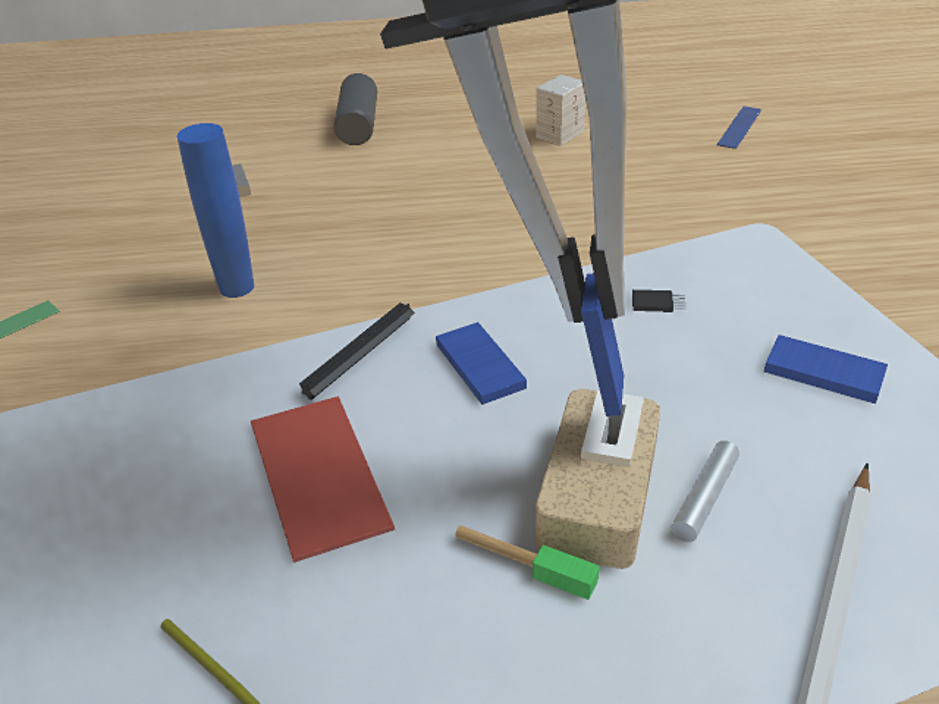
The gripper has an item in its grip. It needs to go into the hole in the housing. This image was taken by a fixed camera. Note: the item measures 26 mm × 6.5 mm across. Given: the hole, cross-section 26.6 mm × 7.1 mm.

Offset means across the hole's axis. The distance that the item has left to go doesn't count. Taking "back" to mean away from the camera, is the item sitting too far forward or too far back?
too far forward

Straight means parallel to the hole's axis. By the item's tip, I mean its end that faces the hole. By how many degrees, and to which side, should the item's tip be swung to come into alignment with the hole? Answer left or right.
13 degrees, left

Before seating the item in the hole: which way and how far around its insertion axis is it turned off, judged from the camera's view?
counterclockwise 6°

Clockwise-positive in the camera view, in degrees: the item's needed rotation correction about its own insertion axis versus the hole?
6°

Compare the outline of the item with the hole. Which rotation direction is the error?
Counterclockwise
